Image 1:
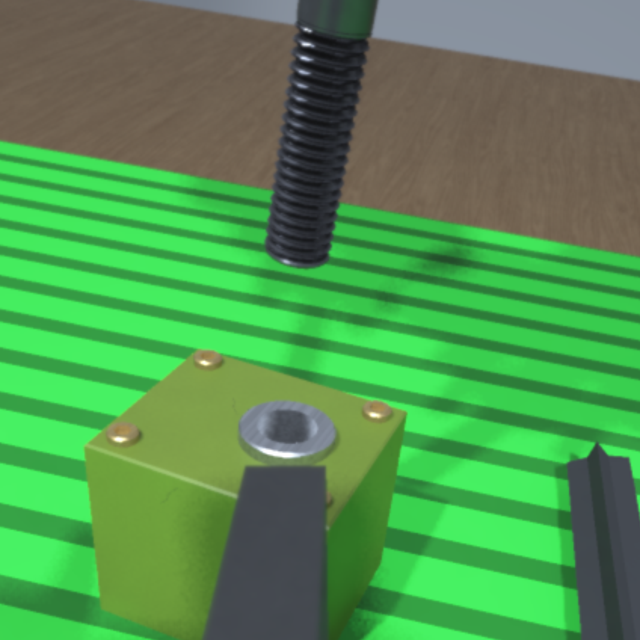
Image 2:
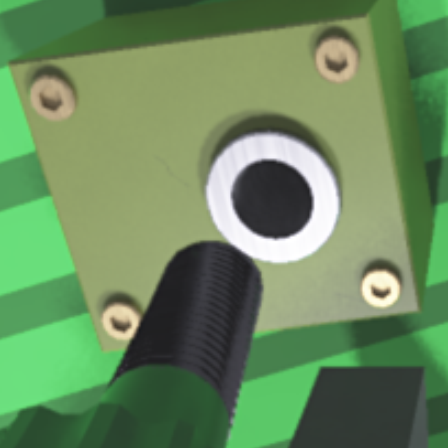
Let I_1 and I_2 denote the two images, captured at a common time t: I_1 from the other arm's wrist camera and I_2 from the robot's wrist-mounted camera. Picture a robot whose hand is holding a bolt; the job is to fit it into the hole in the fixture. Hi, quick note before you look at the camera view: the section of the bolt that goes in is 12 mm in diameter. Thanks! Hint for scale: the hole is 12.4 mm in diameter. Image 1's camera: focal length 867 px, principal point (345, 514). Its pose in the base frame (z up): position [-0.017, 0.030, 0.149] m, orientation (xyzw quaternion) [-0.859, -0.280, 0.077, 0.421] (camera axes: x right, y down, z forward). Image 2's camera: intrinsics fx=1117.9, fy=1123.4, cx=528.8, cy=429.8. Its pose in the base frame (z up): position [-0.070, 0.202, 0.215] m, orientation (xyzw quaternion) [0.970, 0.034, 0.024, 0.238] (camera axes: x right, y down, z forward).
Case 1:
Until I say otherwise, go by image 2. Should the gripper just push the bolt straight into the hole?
No. Tilt the bolt's rear end 5° left, pivoting on its tip. Move the bolt 0.7 mm right. Then push it straight in.
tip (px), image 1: (296, 254)
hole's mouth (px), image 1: (287, 426)
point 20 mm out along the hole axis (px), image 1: (293, 338)
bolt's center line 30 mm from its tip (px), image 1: (326, 74)
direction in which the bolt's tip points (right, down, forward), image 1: [-0.19, 0.73, 0.65]
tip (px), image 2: (214, 285)
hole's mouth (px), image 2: (272, 200)
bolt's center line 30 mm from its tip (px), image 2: (176, 390)
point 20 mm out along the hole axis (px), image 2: (246, 242)
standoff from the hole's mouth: 36.5 mm
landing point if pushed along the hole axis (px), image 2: (267, 200)
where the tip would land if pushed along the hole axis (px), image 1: (284, 424)
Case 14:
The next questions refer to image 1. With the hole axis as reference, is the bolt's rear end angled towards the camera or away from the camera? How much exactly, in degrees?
towards, 2°
